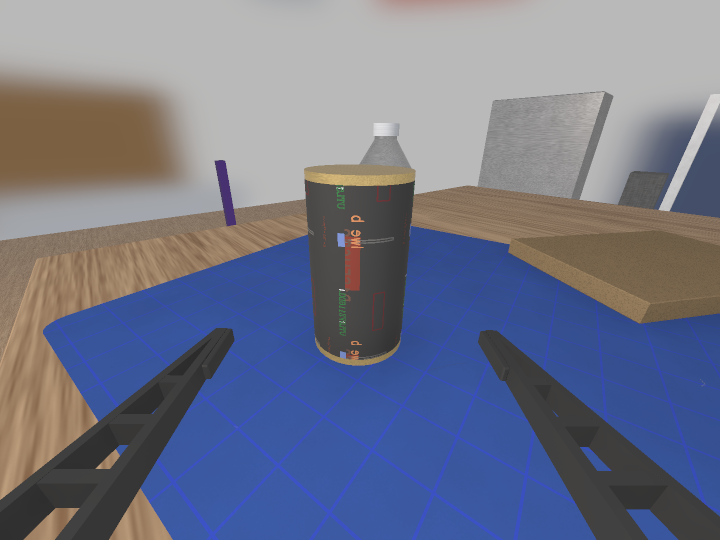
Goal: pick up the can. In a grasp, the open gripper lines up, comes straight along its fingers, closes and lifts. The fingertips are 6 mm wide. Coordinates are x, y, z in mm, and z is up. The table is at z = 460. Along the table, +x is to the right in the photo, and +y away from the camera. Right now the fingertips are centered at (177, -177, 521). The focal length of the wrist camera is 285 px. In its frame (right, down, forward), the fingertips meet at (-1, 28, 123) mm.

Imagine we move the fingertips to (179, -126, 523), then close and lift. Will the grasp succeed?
No.

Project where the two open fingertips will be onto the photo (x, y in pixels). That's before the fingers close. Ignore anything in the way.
(271, 277) and (449, 279)

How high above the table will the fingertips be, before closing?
63 mm

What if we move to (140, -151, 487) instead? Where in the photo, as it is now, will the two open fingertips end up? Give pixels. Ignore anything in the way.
(197, 353) and (385, 354)

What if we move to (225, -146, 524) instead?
(347, 294) and (546, 295)
